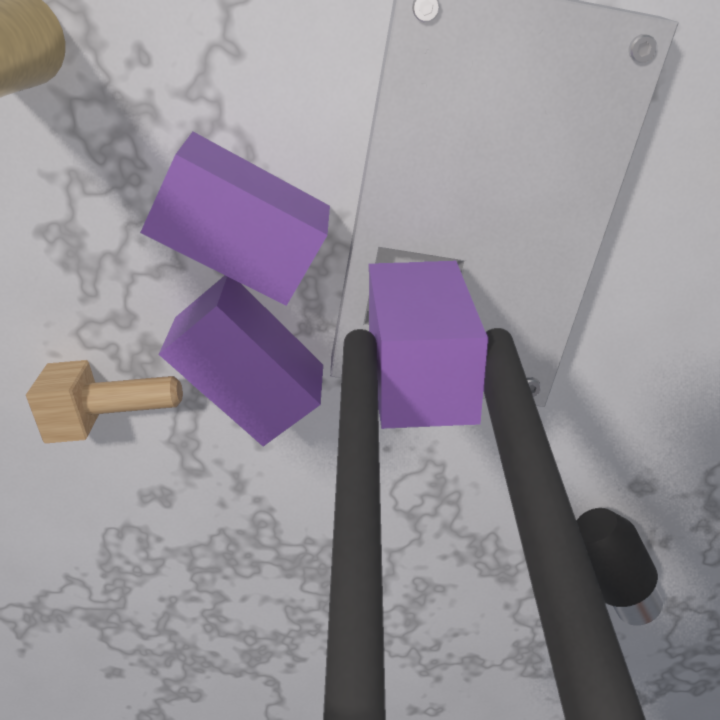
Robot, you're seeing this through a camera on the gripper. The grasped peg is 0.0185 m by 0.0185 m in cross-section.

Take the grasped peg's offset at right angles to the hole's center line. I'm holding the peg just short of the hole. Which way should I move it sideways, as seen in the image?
Right.
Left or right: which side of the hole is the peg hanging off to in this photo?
left
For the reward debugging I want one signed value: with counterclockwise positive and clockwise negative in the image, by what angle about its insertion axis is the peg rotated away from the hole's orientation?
10°
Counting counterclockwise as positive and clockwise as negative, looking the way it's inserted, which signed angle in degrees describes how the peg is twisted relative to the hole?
10°
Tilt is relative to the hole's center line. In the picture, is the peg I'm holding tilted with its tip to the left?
Yes
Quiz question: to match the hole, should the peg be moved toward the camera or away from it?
Away from it
